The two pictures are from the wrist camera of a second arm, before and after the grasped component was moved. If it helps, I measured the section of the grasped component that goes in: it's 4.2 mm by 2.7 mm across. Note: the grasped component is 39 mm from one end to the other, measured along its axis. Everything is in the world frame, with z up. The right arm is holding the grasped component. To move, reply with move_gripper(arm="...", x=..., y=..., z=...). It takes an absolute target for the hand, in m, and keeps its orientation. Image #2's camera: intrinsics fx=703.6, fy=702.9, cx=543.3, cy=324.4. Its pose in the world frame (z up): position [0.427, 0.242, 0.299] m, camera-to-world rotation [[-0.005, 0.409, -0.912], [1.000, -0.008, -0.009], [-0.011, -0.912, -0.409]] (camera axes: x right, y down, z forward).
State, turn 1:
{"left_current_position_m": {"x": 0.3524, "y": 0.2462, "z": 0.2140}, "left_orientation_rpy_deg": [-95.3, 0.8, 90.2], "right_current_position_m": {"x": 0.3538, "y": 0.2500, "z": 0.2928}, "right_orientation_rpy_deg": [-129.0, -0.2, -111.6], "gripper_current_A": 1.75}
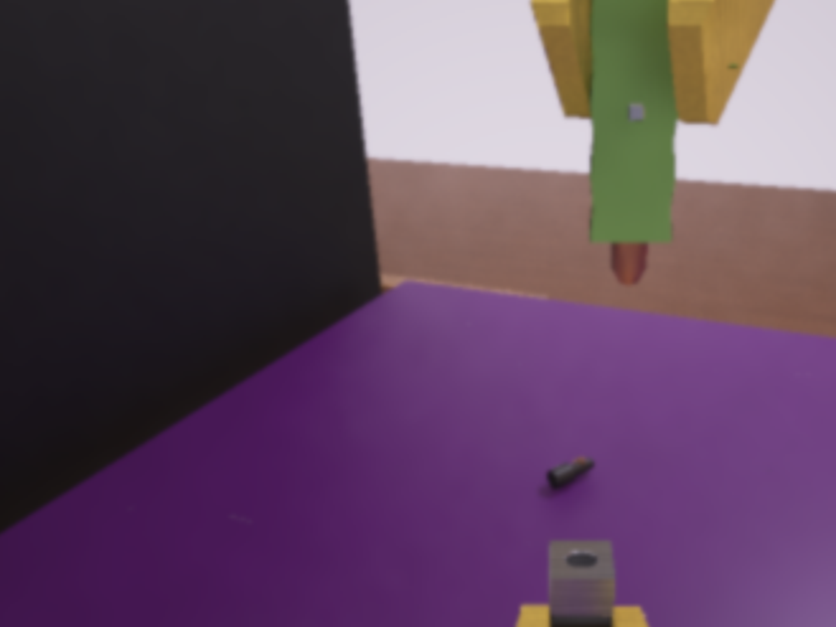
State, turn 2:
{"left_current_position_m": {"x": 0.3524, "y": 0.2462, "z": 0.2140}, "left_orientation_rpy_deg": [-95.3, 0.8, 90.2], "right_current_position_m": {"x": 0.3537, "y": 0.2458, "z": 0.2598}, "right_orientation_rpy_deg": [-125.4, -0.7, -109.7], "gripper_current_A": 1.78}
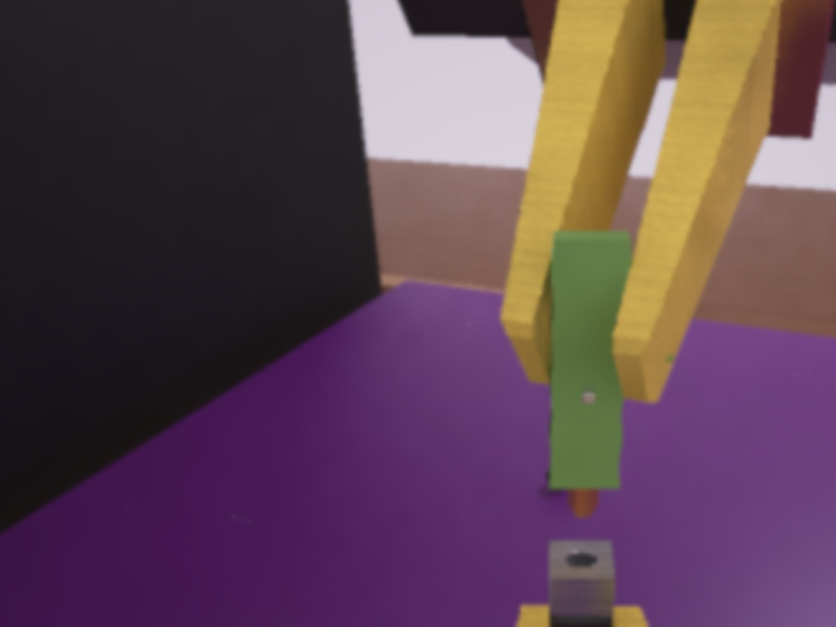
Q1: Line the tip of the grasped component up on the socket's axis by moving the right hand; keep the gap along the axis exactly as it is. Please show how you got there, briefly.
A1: Now at {"x": 0.3537, "y": 0.2458, "z": 0.2598}
Move by {"x": 0.0001, "y": 0.0000, "z": 0.0000}
x: 0.3537 + 0.0001 = 0.3538
y: 0.2458 + 0.0000 = 0.2458
z: 0.2598 + 0.0000 = 0.2598
Final answer: move_gripper(arm="right", x=0.3538, y=0.2458, z=0.2598)

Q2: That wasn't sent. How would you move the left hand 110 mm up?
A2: move_gripper(arm="left", x=0.3524, y=0.2462, z=0.3240)

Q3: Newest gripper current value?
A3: 1.78 A
